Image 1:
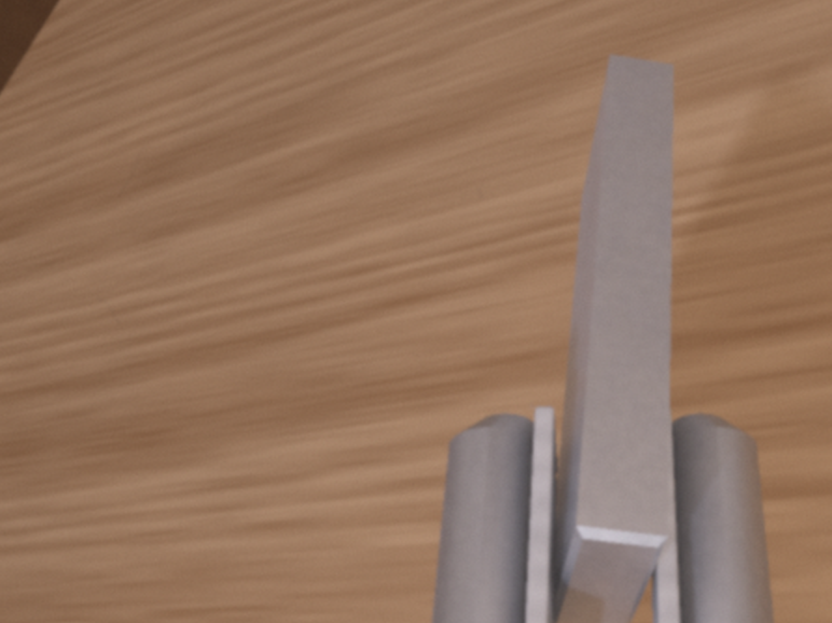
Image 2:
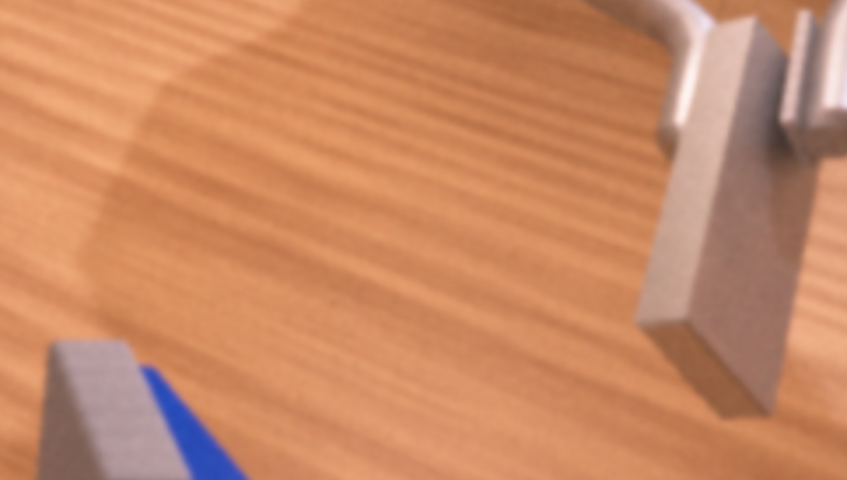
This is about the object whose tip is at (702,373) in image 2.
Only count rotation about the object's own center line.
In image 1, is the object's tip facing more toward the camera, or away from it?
away
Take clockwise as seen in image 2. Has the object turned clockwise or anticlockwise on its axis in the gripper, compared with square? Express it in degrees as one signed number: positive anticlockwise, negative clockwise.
9
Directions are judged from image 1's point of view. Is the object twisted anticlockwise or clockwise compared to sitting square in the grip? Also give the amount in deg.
9° clockwise
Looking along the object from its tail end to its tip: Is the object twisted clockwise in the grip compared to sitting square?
yes
